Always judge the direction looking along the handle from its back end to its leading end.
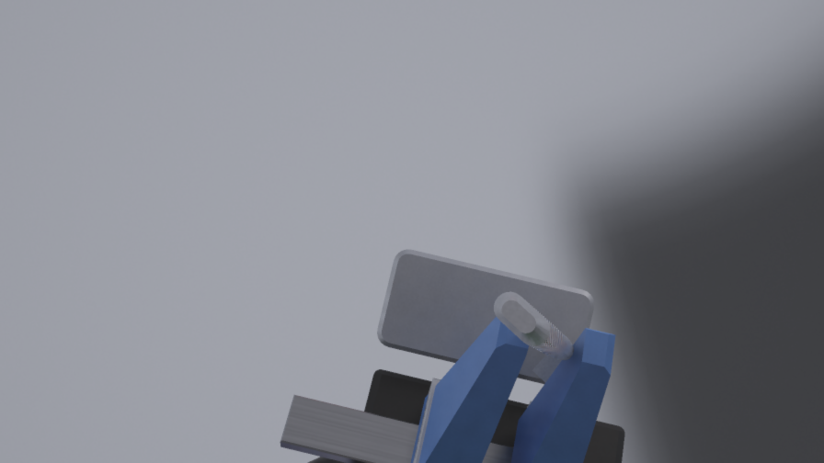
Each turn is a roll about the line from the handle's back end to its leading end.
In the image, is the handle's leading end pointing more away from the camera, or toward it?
Toward
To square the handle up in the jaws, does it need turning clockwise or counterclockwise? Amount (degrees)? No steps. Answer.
30° clockwise
